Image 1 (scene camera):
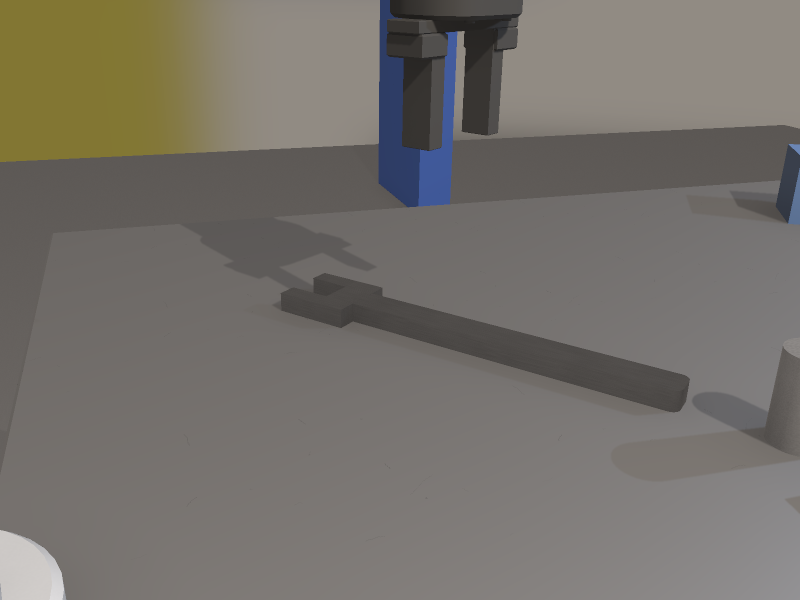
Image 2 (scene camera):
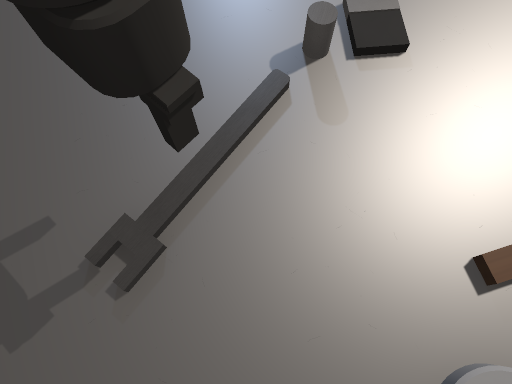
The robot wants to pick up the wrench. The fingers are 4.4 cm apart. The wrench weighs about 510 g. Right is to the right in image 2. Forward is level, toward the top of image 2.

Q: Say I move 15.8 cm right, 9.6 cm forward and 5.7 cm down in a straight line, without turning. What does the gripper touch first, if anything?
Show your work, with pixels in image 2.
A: Path of the gripper's tip: (151, 110) to (370, 48)
Height above the table: 11.4 cm to 5.8 cm
Nothing is in the way.
Answer: Nothing
